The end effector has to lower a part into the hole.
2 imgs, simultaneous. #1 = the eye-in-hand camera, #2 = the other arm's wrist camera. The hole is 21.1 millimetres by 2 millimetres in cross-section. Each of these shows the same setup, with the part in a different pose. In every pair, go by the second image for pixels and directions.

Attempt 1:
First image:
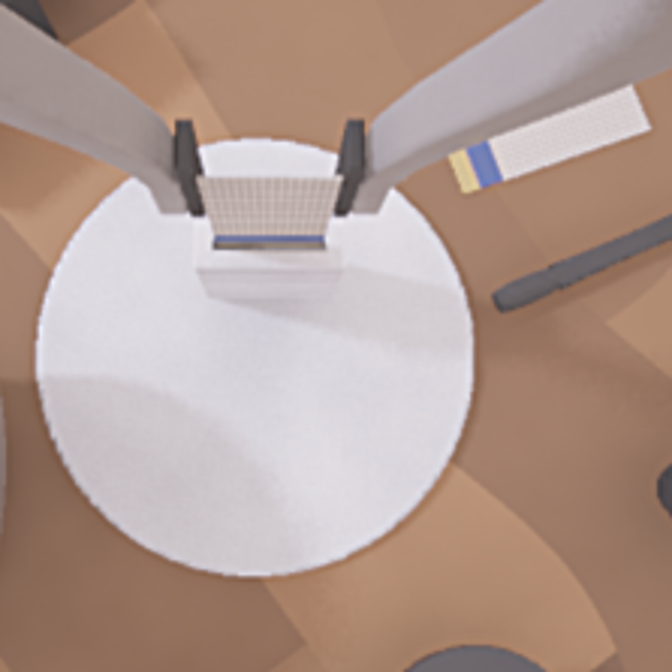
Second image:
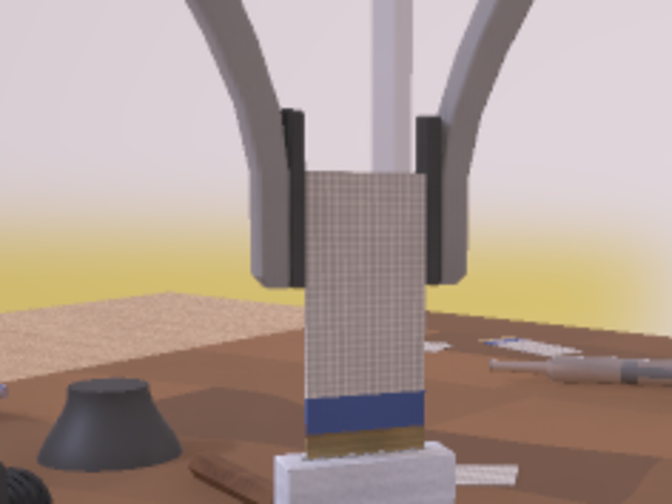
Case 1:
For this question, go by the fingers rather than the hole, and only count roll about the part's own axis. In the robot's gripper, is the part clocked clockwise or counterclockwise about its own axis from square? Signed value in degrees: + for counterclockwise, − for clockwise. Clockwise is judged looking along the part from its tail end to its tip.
0
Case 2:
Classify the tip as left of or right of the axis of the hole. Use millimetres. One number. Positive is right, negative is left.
0
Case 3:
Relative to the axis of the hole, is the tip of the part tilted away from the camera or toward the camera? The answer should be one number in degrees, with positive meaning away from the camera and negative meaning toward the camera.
0
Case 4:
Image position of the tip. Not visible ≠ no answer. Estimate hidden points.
(366, 452)
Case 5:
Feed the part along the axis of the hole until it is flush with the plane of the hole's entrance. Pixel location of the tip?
(366, 453)

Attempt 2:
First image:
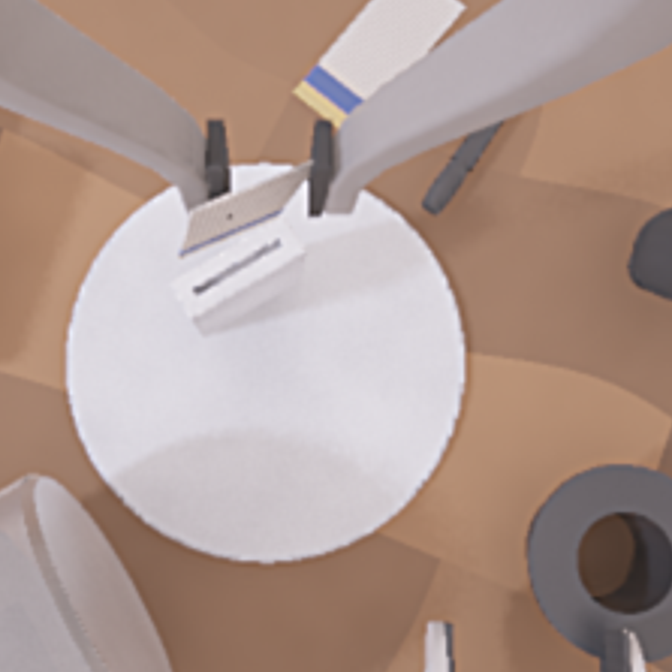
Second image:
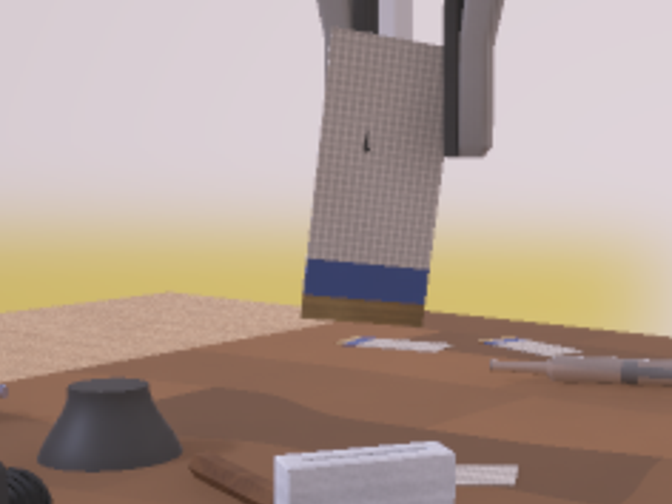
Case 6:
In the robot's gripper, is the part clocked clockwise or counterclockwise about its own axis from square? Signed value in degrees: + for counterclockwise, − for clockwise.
24
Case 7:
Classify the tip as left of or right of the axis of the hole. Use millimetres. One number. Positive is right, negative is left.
-1
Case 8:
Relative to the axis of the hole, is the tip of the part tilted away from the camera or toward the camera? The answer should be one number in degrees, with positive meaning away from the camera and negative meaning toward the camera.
4
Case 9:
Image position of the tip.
(362, 322)
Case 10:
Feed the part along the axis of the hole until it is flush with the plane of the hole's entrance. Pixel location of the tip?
(362, 450)

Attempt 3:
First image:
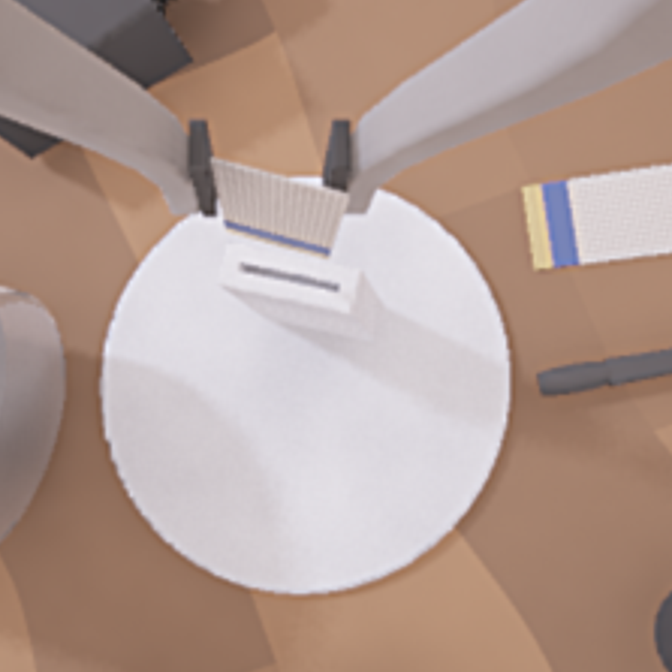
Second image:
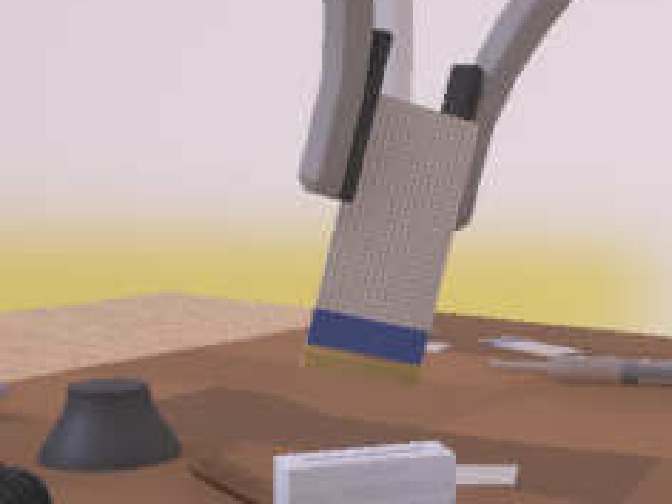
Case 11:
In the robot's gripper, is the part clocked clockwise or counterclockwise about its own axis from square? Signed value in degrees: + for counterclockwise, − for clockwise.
-15
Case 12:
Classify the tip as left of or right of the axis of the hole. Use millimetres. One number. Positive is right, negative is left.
-1
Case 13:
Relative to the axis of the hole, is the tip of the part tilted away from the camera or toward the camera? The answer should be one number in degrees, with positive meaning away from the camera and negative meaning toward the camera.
-4
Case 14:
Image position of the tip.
(359, 377)
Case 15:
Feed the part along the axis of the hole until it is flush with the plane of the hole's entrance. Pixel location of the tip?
(359, 448)
